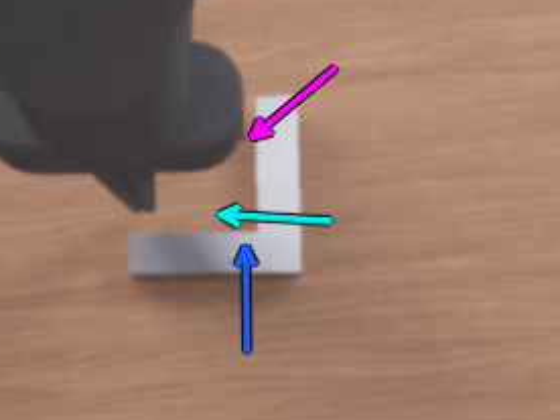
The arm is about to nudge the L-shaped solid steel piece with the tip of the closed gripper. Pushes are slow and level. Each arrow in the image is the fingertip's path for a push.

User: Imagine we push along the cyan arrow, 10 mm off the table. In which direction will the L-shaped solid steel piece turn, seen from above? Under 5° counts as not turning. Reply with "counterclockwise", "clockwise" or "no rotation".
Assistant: no rotation
